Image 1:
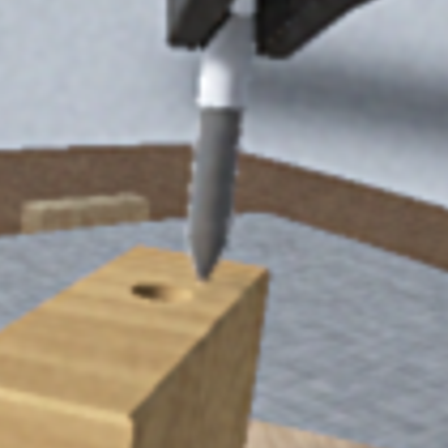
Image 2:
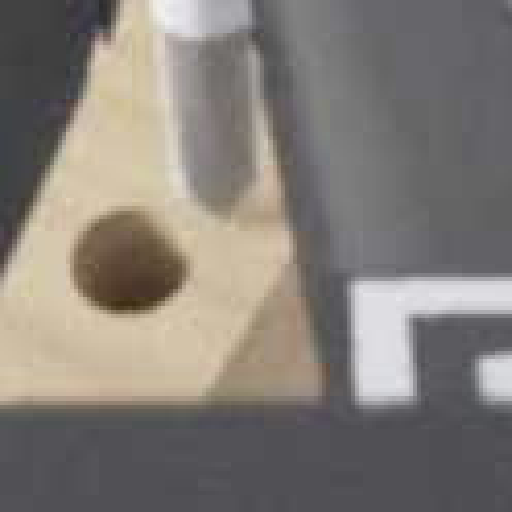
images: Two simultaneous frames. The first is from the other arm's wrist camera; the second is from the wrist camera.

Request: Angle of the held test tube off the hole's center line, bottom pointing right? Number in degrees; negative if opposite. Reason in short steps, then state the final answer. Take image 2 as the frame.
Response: Bottom at (222, 217)
30 mm back along its center line: (205, 26)
If it were straight, that would be at (205, 30)
The difference has a component of 0.8 px right
At about 12.01 px/mm, that's 0.8 / 12.01 = 0.1 mm
Its back end leans asin(0.1 / 30) = 0° that way
So: 0
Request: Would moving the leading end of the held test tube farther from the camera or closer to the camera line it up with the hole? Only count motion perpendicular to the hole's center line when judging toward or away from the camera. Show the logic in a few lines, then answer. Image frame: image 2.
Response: Image 2: bottom at (222, 217), hole at (130, 259)
Image 1: bottom at (202, 283), hole at (161, 292)
Let g be the gap along the axis, d the offset away from image 2's camera, and s the offset to the right in image 2
s ≈ 9.3 mm
In image 2 it looks 2.2 mm out along the axis: 0.49 g + 0.87 d - 0.05 s = 2.2
In image 1 it looks 2.6 mm out along the axis: 0.96 g + 0.26 d + 0.11 s = 2.6
Solving: g = 1.0 mm, d = 2.5 mm
So: closer
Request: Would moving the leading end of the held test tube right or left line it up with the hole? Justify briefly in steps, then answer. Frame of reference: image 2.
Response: Bottom at (222, 217), hole at (130, 259)
Gap along the axis ≈ 1.0 mm
Pushed straight in, it lands at (223, 222)
Its miss has a component of 96.3 px right
Scale that way ≈ 10.39 px/mm
Offset = 96.3 / 10.39 = 9.3 mm
So: left
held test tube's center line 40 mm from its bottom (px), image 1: (225, 72)
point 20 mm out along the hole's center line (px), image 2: (110, 145)
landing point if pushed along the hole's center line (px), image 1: (202, 288)
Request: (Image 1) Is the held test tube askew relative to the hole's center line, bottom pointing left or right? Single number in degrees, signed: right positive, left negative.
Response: 0
